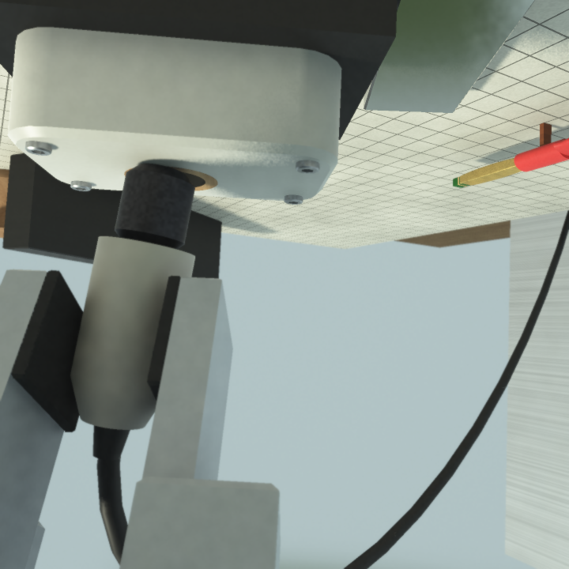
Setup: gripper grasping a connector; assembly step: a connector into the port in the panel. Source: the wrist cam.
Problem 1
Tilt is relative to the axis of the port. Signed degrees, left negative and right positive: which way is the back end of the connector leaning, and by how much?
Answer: -7°
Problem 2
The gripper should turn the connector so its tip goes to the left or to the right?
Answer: So the tip goes to the left.
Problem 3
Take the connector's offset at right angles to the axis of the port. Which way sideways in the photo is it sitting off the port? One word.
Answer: left
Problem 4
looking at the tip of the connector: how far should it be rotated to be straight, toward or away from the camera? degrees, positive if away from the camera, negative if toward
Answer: +2°
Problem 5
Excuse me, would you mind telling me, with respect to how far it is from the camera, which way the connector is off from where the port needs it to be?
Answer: Too near the camera
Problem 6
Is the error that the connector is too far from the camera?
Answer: No
